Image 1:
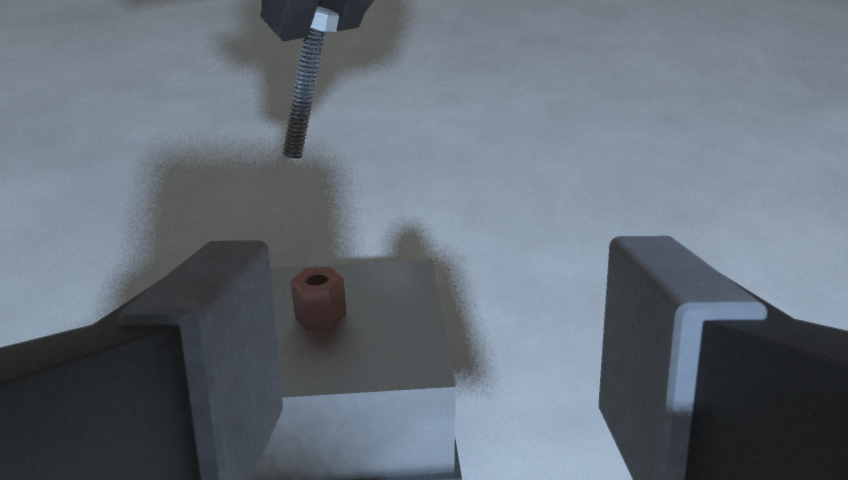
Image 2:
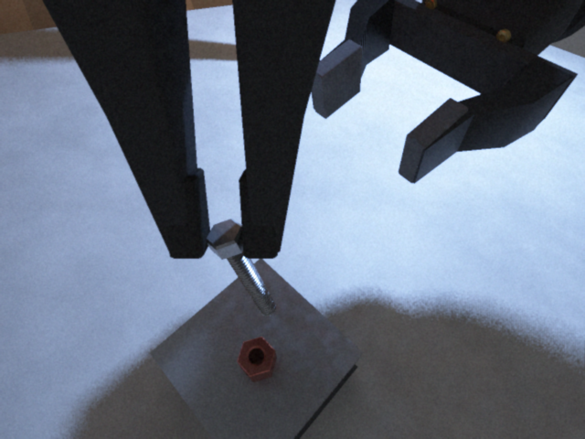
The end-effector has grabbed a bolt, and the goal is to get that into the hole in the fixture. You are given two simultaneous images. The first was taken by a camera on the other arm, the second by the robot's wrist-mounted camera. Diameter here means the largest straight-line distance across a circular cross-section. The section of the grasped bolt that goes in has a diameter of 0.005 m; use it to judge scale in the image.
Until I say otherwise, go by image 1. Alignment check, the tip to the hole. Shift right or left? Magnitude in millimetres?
Right, 2.9 mm
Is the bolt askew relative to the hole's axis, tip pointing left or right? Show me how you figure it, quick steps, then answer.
Tip at [291, 156]
30 mm back along its center line: [315, 30]
If it were straight, that would be at [276, 27]
The difference has a component of 38.0 px right
At about 4.6 px/mm, that's 38.0 / 4.6 = 8.3 mm
Its tail end leans asin(8.3 / 30) = 16° that way, so its tip points left
=> Left
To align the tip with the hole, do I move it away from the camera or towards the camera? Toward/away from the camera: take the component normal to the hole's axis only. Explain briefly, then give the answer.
Image 1: tip at [291, 156], hole at [316, 278]
Image 2: tip at [268, 309], hole at [256, 355]
Let g be the gap along the axis, d the offset away from image 1's camera, and s the offset to the right in image 1
s ≈ -2.9 mm
In image 1 it looks 30.0 mm out along the axis: 0.86 g + 0.52 d = 30.0
In image 2 it looks 8.0 mm across the axis (right is positive): -0.88 d - 0.47 s = 8.0
Solving: g = 39.4 mm, d = -7.5 mm
=> Away
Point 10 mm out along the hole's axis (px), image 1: [313, 247]
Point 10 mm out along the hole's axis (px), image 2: [253, 349]
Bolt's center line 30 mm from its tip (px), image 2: [231, 245]
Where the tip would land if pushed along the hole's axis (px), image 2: [274, 344]
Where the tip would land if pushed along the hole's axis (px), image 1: [308, 293]
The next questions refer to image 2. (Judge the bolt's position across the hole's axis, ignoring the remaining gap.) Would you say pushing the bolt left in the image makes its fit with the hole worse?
No
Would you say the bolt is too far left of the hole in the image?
No
